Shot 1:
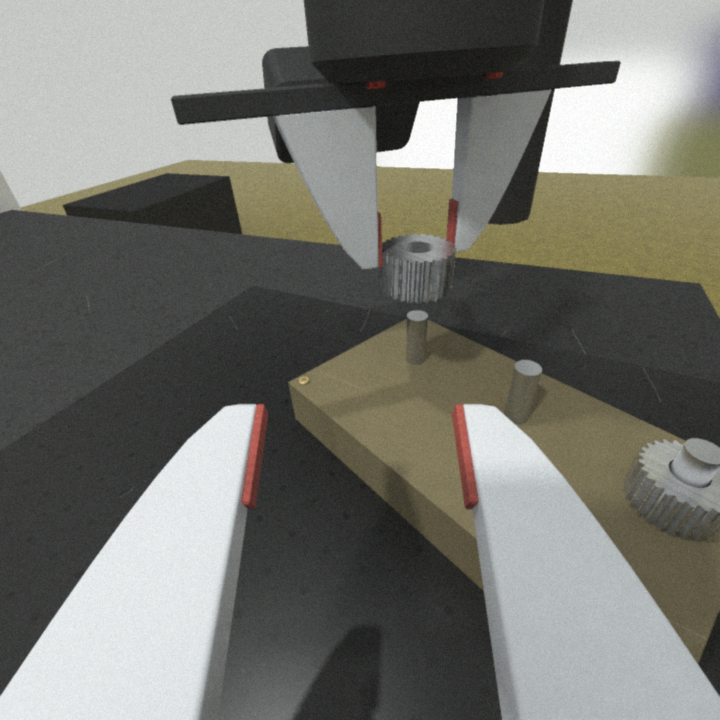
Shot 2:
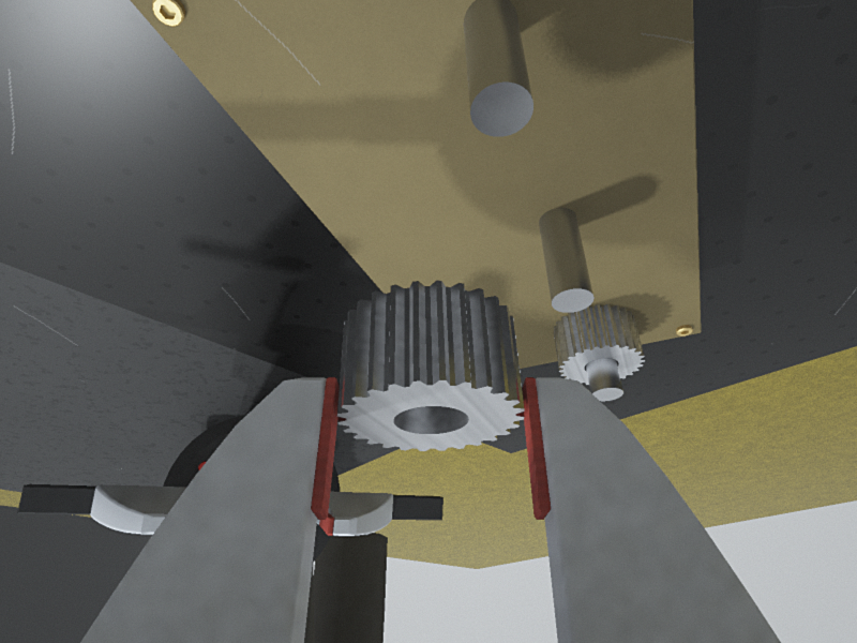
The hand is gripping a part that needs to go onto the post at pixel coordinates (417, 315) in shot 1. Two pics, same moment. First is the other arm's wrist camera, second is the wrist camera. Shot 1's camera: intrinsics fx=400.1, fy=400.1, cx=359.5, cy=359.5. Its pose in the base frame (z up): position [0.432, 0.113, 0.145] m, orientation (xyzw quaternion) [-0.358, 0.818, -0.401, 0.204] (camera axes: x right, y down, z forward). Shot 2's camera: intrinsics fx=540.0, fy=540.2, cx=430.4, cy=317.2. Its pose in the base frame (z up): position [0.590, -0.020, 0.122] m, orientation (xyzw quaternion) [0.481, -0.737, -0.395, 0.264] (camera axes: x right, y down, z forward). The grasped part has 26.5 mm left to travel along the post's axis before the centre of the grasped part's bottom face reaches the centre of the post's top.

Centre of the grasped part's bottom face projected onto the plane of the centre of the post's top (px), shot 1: [413, 344]
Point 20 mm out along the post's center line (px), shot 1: [419, 275]
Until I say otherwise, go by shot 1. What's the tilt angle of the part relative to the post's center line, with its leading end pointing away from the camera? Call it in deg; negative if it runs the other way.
+1
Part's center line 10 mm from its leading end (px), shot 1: [417, 260]
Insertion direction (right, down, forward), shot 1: [0.05, 0.80, 0.60]
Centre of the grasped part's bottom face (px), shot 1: [415, 286]
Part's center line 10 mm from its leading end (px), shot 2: [430, 388]
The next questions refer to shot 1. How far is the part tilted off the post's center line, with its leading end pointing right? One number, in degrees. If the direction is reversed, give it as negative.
-1
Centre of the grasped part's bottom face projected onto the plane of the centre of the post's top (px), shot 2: [428, 208]
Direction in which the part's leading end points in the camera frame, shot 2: [-0.02, -0.85, 0.53]
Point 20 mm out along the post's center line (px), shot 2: [513, 205]
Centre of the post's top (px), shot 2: [501, 110]
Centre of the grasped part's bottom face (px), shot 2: [429, 330]
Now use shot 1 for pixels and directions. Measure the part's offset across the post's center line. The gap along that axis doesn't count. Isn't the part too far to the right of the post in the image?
No
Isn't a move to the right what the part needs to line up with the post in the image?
Yes
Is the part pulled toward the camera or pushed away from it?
pulled
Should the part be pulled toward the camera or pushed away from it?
pushed
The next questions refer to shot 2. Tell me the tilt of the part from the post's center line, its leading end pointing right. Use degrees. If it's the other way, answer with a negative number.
-1
